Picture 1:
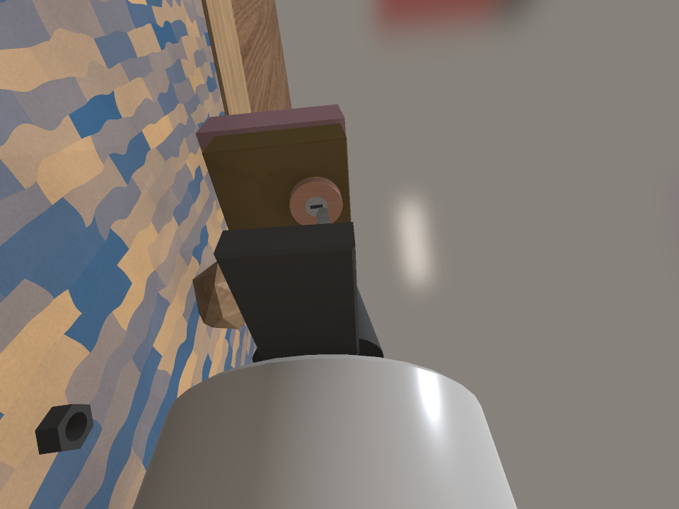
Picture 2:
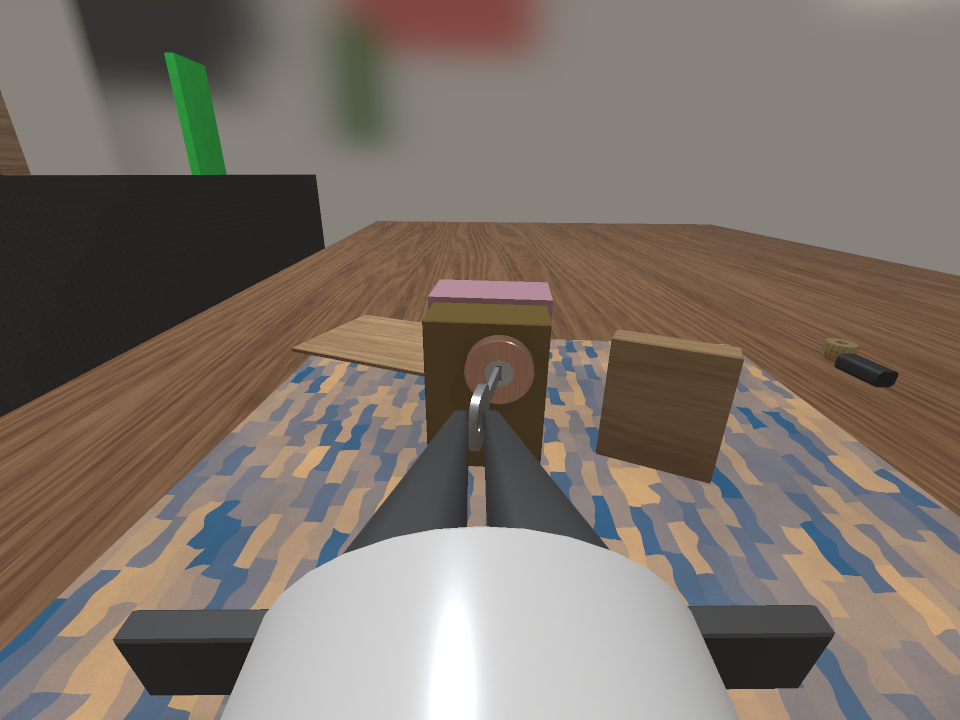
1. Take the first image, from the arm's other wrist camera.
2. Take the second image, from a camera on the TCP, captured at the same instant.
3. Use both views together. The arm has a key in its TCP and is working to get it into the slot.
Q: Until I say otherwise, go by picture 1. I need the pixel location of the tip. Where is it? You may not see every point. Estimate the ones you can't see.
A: (321, 208)
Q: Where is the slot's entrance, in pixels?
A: (316, 206)
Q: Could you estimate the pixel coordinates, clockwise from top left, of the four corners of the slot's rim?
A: (309, 205), (322, 204), (322, 207), (310, 209)
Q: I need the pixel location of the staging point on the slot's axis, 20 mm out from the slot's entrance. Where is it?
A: (318, 224)
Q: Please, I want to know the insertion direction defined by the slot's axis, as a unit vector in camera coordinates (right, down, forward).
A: [-0.11, -0.60, 0.79]
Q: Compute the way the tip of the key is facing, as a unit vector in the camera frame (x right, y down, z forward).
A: [-0.10, -0.49, 0.87]
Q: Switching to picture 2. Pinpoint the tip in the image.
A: (498, 371)
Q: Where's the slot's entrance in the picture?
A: (498, 373)
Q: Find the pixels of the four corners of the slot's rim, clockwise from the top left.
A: (496, 365), (501, 366), (501, 381), (496, 381)
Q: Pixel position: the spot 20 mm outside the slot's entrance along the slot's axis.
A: (497, 394)
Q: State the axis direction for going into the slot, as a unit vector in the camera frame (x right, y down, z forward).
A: [0.07, -0.39, 0.92]
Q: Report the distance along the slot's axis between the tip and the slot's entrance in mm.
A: 4 mm
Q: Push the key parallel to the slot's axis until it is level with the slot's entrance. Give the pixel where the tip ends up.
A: (498, 368)
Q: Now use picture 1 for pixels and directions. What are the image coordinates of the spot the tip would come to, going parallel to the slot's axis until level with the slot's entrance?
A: (320, 205)
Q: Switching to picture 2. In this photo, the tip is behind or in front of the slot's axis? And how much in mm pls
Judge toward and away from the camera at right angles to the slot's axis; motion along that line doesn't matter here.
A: In front, 3 mm
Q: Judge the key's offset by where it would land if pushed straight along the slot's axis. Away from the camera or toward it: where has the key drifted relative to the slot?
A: Toward it
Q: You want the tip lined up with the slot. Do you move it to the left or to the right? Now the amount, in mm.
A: 0 mm
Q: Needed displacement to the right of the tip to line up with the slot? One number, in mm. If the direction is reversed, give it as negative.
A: 0
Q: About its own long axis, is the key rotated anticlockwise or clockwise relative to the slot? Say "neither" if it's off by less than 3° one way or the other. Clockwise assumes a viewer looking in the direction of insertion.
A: neither
